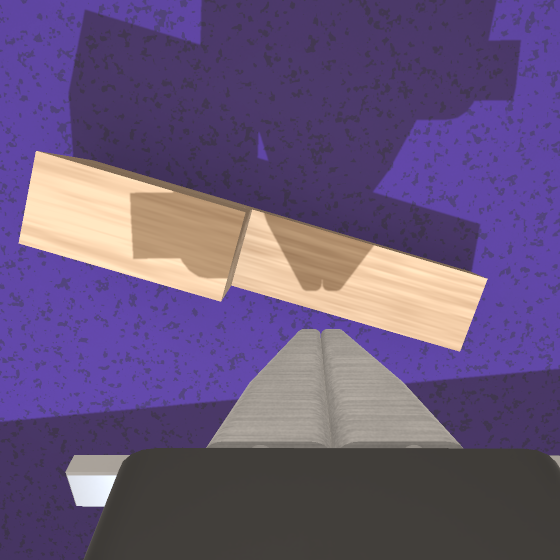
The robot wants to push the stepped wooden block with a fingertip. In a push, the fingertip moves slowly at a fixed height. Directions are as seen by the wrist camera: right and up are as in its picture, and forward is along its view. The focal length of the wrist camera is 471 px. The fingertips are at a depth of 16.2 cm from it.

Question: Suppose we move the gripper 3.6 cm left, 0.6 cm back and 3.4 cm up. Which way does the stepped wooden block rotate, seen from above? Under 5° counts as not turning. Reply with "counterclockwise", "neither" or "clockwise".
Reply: neither

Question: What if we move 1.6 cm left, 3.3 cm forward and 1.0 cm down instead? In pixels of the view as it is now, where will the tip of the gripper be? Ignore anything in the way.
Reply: [274, 359]

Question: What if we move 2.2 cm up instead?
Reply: [320, 280]

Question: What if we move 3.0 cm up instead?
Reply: [320, 257]

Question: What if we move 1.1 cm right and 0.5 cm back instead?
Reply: [353, 347]
